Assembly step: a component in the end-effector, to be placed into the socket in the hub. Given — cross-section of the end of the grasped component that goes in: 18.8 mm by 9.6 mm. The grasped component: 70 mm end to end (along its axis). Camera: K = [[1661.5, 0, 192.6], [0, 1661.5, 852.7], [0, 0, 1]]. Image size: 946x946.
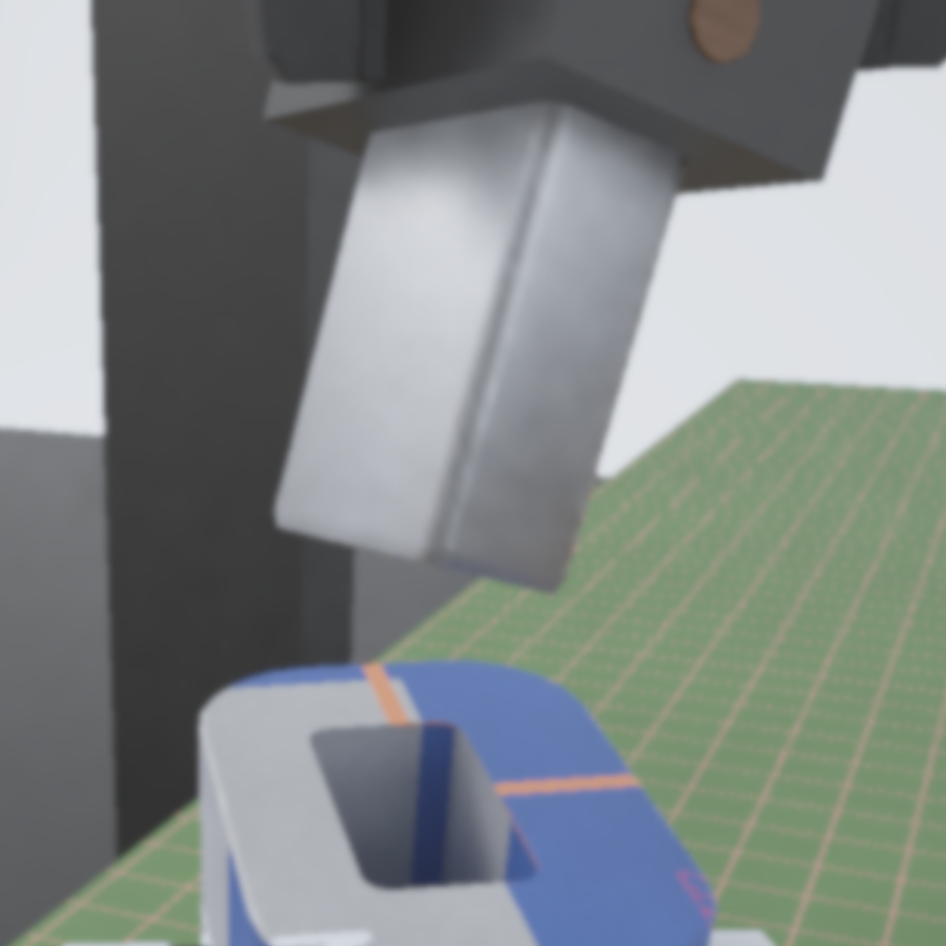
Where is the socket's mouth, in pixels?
(416, 798)

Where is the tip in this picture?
(408, 558)

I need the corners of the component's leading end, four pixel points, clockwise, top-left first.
(270, 524), (427, 562), (563, 597), (392, 555)

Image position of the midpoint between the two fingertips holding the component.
(607, 75)

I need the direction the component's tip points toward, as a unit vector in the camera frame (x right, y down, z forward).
[-0.24, 0.95, 0.19]

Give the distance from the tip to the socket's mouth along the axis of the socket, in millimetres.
13 mm

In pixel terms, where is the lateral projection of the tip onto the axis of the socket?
(430, 595)

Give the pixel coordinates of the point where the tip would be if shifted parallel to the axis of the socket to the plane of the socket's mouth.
(395, 755)

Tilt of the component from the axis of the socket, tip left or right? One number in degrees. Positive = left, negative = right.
+11.4

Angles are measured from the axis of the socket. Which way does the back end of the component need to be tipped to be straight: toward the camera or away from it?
The back end needs to be tipped toward the camera.

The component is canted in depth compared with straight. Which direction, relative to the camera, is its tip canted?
Toward the camera

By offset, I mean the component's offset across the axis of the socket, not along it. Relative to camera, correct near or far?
Near

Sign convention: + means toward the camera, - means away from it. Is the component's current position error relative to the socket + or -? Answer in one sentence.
The error is -.

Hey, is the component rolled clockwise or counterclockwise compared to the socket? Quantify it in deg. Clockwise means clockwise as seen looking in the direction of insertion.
counterclockwise, 16.3 deg

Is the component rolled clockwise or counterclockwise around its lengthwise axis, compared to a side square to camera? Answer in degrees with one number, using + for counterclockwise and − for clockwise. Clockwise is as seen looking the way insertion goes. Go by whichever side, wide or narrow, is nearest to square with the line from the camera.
+32.8

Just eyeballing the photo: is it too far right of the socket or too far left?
It's too far left.

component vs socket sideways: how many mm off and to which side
1 mm, left
